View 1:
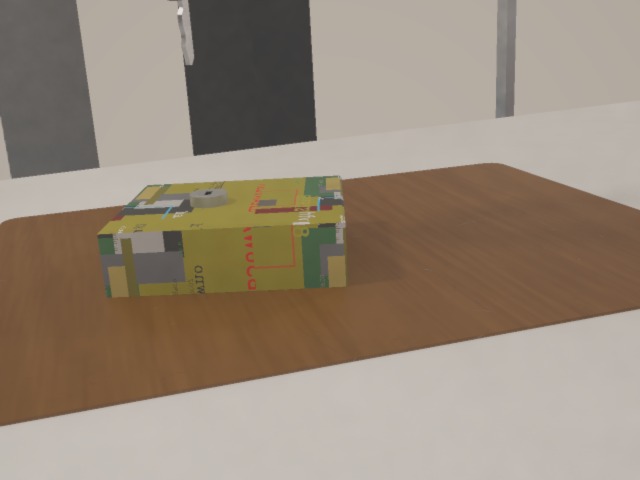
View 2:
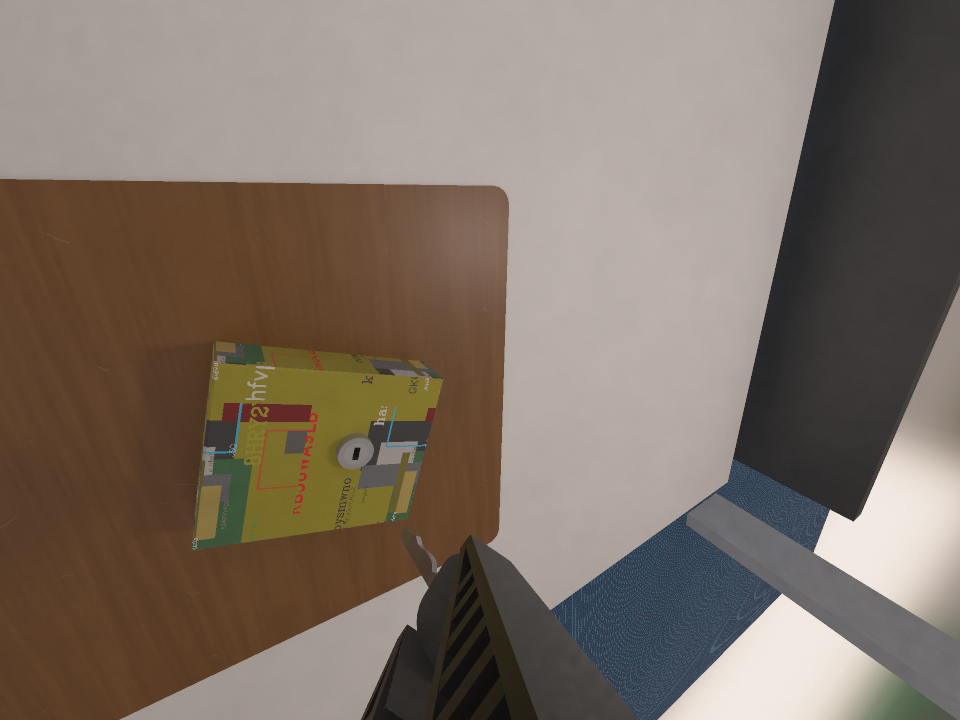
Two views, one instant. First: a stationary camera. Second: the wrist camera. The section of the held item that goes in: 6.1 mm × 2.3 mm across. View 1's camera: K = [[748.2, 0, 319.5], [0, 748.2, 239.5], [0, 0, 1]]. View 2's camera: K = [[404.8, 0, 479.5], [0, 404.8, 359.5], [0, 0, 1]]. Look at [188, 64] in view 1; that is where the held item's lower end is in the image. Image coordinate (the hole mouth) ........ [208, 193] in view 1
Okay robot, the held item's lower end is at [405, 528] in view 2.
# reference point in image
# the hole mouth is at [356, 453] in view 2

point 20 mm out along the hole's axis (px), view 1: [204, 150]
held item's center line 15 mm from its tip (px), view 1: [184, 29]
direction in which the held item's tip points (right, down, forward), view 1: [0.05, 0.94, 0.34]
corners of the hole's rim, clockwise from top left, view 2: [354, 447], [360, 447], [358, 459], [351, 460]
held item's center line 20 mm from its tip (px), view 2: [427, 565]
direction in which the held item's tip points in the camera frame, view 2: [-0.52, -0.28, 0.80]
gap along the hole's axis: 58.1 mm
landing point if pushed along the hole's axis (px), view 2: [362, 450]
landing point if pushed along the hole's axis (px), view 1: [202, 194]
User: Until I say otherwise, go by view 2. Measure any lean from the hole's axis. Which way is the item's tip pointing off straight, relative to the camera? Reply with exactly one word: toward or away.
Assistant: away
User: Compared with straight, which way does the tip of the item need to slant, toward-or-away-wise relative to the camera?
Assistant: Toward the camera
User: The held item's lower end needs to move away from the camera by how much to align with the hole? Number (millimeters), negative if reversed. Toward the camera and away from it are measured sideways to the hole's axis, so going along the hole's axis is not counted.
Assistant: 0.2
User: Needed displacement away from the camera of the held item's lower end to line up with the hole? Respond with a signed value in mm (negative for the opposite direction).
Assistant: 0.2
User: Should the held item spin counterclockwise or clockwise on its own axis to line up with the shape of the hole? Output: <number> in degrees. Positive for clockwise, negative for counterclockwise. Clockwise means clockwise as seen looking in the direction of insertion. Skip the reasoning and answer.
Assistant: -23
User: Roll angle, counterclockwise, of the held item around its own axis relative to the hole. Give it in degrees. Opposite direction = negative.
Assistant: -23
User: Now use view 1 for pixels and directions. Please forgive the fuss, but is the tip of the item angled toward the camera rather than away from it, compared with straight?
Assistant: No
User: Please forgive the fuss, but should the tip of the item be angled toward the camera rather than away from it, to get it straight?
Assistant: Yes
